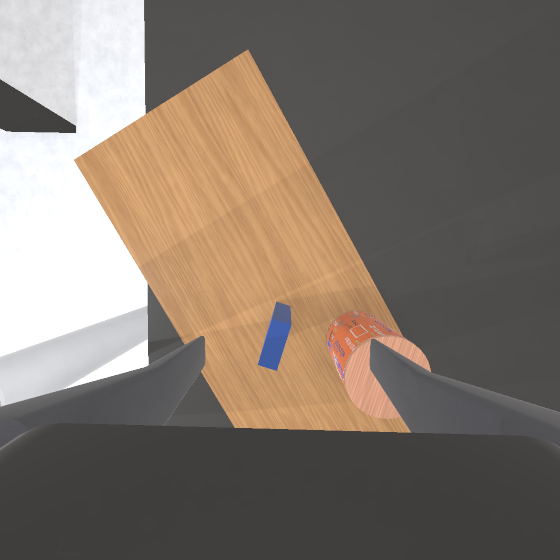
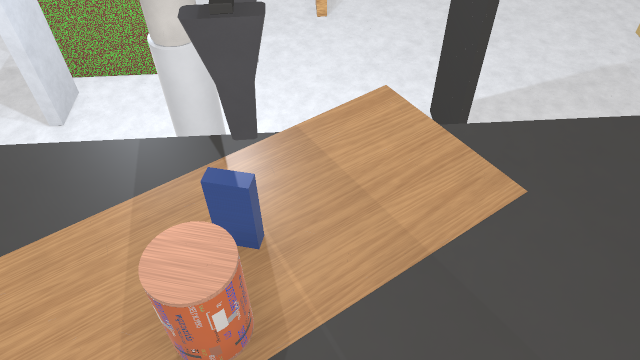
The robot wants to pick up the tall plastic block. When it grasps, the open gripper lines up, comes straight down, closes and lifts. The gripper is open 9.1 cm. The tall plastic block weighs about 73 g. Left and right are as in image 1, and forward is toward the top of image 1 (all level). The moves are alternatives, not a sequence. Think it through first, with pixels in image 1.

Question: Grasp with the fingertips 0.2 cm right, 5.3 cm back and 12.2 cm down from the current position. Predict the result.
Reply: Open fingertips: (244, 358) and (333, 360)
Their height above the table: 6.9 cm
Way in: a finger hits the can at (344, 380).
Answer: A finger hits the can on the way in.

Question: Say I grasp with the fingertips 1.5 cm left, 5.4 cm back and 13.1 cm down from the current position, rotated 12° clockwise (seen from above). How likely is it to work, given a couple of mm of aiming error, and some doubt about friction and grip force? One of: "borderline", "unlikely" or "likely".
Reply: Open fingertips: (231, 347) and (315, 366)
Their height above the table: 6.0 cm
Way in: clear.
The fingers overlap it by 3.5 cm from their tips.
Width at the pads: 1.9 cm
Once gripped, the pads press on it head-on.
Weight: about 73 g
Center of mass: (276, 330), 2.1 cm horizontally from the middle of where it's gripped
The pads can hold that.
Answer: likely

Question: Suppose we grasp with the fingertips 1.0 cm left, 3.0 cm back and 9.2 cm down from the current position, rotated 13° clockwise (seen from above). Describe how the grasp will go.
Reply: Open fingertips: (227, 336) and (325, 359)
Their height above the table: 9.9 cm
Way in: clear.
Between the pads: nothing. They close 0.5 cm short of it.
Answer: The fingers miss it, and close on air.
